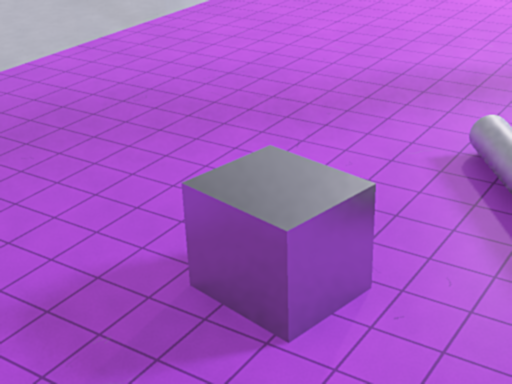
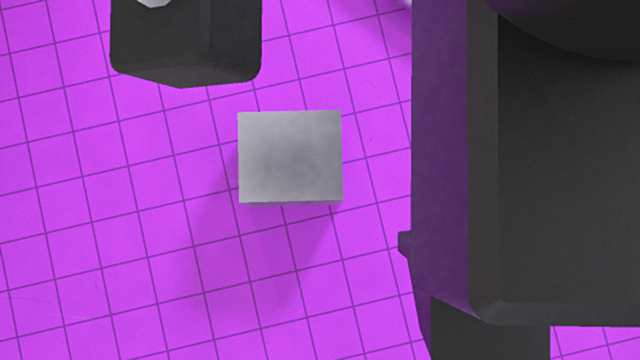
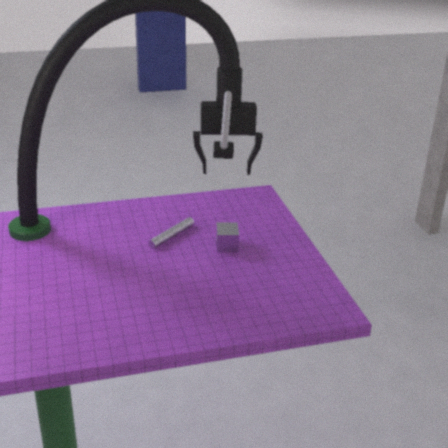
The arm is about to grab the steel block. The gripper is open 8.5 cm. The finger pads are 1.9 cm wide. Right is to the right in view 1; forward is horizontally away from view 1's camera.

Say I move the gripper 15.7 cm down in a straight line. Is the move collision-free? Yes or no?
No
